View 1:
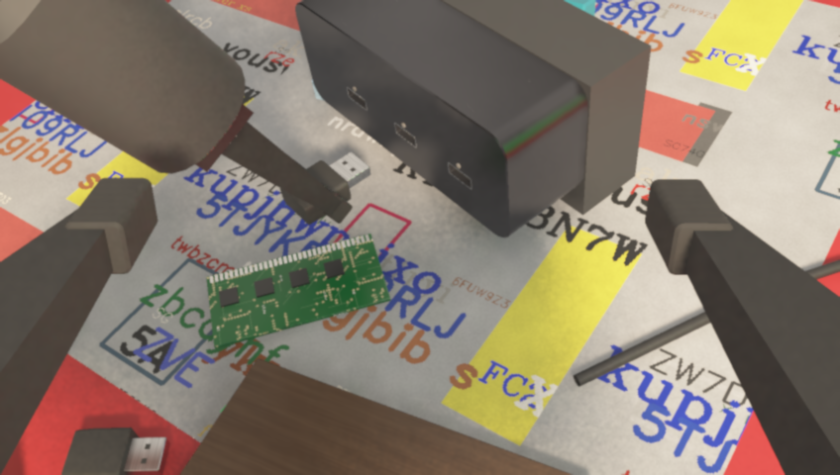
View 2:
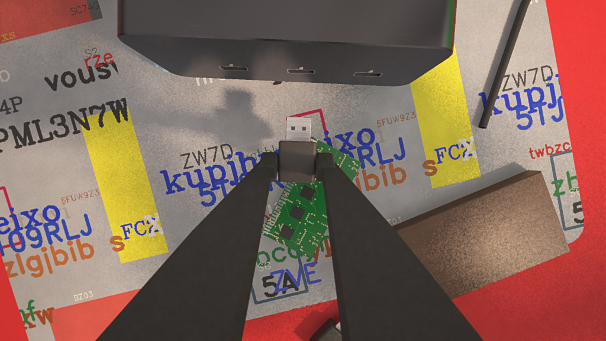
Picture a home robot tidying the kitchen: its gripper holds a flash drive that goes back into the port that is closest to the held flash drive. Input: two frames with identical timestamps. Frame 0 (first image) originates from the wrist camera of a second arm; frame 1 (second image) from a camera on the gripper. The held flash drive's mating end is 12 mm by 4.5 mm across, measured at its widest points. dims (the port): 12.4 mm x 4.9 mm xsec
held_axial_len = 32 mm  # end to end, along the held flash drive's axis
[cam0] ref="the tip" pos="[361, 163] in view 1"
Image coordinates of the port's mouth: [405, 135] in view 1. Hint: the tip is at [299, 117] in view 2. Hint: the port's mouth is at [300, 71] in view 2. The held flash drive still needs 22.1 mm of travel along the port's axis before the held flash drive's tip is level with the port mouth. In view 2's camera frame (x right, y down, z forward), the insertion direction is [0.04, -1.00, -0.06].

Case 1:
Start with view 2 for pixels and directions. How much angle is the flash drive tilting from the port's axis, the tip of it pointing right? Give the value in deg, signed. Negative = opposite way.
0
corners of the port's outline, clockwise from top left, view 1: [395, 123], [414, 137], [416, 147], [396, 132]
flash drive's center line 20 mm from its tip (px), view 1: [319, 189]
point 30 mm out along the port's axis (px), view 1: [345, 173]
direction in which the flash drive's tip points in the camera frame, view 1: [0.77, -0.53, 0.36]
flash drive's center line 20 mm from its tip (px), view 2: [297, 157]
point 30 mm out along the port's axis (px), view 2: [298, 133]
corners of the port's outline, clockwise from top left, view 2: [287, 69], [313, 70], [313, 73], [288, 72]
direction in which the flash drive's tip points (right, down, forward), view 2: [0.04, -1.00, -0.06]
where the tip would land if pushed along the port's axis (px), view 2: [300, 71]
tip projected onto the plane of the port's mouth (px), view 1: [405, 135]
